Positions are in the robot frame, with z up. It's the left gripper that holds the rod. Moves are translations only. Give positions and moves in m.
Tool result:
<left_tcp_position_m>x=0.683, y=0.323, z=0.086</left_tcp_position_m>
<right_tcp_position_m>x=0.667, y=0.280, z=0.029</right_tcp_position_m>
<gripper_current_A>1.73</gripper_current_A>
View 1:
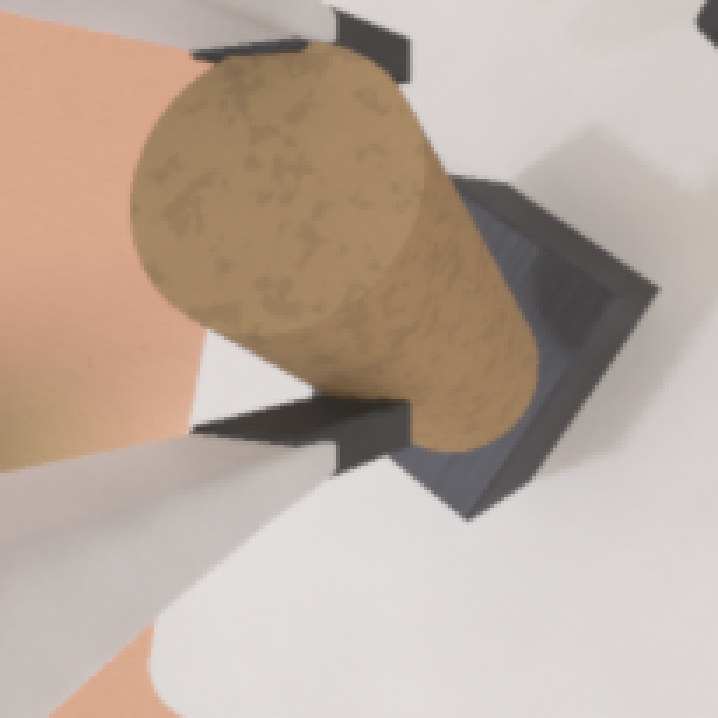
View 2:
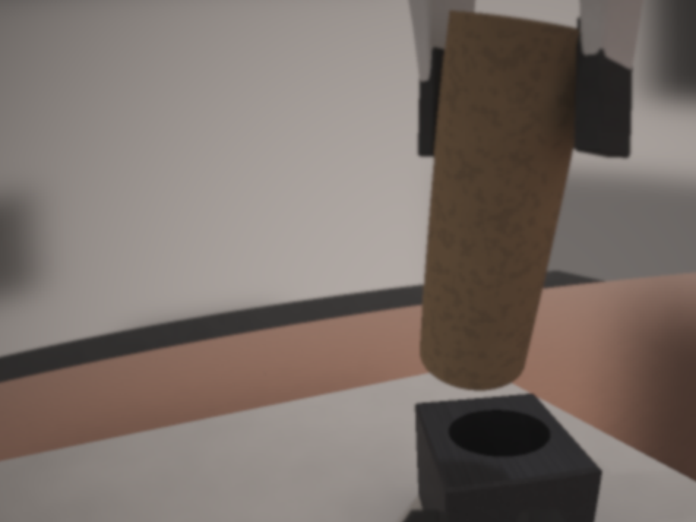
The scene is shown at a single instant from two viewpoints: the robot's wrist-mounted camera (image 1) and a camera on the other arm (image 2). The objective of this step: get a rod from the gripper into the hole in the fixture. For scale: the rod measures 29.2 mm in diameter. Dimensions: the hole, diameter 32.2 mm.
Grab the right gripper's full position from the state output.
x=0.667, y=0.280, z=0.029
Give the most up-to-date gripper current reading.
1.73 A
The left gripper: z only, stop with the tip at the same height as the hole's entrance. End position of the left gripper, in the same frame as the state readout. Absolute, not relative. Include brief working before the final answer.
Now at x=0.683, y=0.323, z=0.086
Move by x=0.000, y=0.000, z=-0.029
x: 0.683 + 0.000 = 0.683
y: 0.323 + 0.000 = 0.323
z: 0.086 - 0.029 = 0.057
Answer: x=0.683, y=0.323, z=0.057
